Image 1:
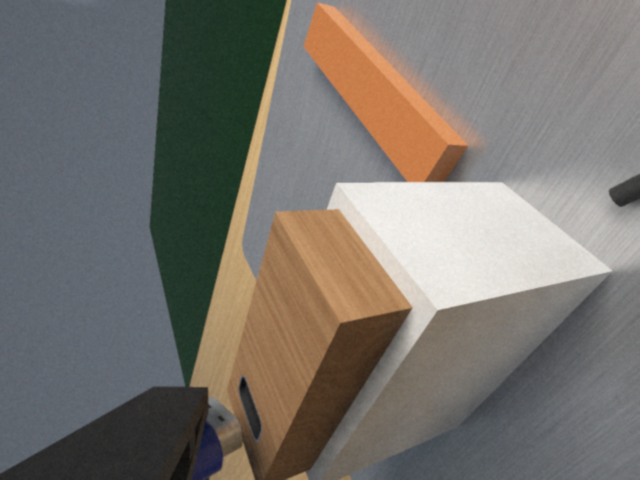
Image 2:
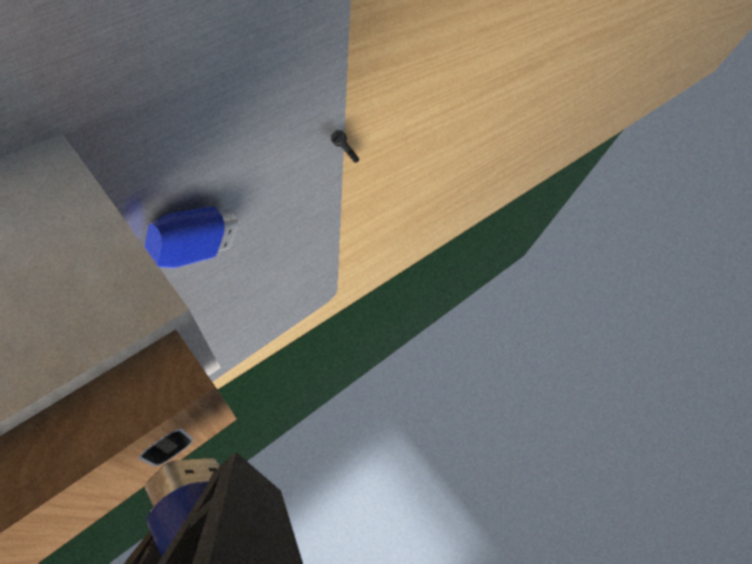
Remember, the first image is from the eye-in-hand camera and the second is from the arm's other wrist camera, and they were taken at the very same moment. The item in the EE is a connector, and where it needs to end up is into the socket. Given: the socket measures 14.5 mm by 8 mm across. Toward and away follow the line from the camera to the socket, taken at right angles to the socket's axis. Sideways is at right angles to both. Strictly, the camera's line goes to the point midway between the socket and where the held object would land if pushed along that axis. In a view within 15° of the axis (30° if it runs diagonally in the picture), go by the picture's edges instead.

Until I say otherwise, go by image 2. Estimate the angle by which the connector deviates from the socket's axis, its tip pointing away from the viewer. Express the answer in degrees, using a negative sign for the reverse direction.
11.0

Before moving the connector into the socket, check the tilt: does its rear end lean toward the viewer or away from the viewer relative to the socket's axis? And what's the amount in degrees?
11.0° toward

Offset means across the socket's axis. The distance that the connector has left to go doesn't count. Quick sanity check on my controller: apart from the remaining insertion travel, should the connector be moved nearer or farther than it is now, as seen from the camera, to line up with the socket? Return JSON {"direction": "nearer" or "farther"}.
{"direction": "farther"}

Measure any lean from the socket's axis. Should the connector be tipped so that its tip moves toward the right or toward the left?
Its tip should move toward the left.

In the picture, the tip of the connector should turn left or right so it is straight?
left

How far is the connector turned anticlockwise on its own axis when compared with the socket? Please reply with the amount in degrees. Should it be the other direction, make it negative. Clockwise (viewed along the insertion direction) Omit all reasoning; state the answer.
29.6

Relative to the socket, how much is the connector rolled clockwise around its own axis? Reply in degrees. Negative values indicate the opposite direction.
-29.6

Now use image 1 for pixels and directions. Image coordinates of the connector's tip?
[226, 420]

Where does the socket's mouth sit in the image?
[249, 407]

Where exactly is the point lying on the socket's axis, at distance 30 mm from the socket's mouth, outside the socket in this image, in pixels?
[112, 448]

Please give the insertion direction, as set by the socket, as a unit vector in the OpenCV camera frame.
[0.86, -0.08, 0.51]

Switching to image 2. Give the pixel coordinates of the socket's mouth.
[167, 448]

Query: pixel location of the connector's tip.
[182, 472]

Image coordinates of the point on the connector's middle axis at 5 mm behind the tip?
[192, 493]

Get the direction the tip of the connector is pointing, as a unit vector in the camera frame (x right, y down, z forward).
[-0.61, -0.63, 0.48]

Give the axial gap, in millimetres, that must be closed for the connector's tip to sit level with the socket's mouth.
6 mm

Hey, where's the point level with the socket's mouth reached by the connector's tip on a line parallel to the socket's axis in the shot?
[166, 446]

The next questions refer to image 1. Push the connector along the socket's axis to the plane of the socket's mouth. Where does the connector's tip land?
[251, 413]

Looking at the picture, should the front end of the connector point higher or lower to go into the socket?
lower

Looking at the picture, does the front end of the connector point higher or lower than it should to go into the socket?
higher

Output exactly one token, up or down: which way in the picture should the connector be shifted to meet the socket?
up

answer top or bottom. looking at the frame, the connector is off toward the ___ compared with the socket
bottom
